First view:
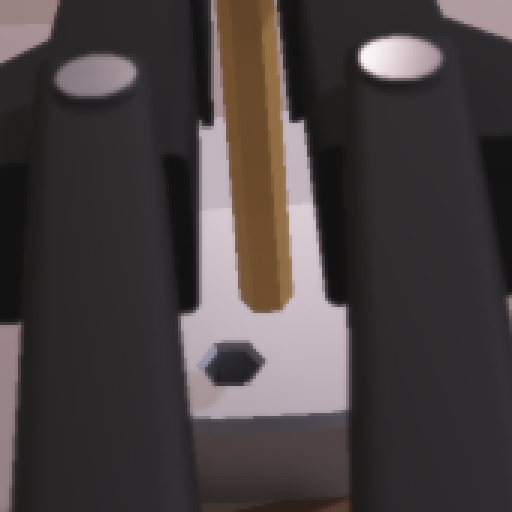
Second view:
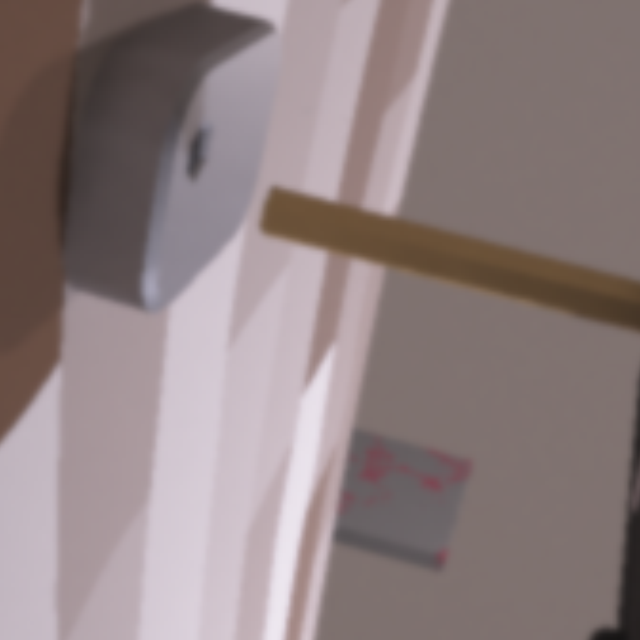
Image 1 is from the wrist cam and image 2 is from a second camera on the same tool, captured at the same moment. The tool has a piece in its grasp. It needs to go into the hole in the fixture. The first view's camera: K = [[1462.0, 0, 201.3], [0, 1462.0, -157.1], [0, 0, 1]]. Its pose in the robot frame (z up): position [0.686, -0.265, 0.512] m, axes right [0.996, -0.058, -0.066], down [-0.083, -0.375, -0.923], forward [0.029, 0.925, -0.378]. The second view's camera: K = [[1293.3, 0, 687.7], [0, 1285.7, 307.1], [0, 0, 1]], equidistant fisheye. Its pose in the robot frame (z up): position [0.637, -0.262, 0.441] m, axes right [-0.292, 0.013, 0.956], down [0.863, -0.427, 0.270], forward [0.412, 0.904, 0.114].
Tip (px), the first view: (266, 299)
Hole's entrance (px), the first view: (231, 363)
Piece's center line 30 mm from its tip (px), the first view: (247, 40)
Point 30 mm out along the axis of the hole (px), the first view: (213, 119)
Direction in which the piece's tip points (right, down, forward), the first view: [0.08, 0.93, 0.36]
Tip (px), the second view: (266, 210)
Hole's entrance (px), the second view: (199, 151)
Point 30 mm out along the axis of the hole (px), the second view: (478, 229)
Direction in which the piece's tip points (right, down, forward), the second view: [-0.96, -0.25, -0.13]
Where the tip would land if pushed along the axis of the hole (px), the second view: (191, 189)
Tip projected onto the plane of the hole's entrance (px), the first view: (270, 363)
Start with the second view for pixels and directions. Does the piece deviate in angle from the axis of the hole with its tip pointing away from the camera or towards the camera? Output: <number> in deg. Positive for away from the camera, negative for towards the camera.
-1.1
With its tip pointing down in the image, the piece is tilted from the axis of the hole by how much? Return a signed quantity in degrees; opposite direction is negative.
1.1
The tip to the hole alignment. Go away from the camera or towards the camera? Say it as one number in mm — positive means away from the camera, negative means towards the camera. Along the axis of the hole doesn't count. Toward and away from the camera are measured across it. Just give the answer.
-1.2
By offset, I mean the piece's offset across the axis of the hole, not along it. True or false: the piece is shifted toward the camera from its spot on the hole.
False
